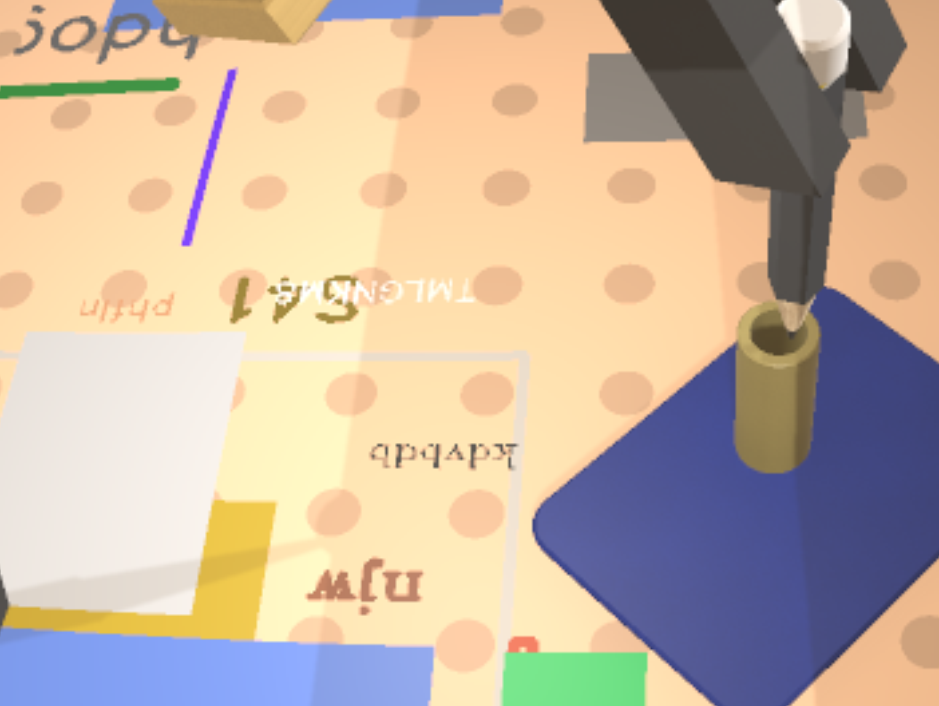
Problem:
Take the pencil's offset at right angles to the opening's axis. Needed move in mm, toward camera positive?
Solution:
-1 mm

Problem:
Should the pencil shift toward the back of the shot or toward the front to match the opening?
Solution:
Toward the back

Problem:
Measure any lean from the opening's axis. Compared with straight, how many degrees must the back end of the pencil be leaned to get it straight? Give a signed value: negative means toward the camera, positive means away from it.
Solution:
+12°

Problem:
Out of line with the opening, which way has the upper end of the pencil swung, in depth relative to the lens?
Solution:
Toward the lens

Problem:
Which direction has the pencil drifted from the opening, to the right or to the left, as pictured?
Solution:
It has drifted to the right.

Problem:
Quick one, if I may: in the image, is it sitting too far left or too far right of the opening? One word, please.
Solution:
right
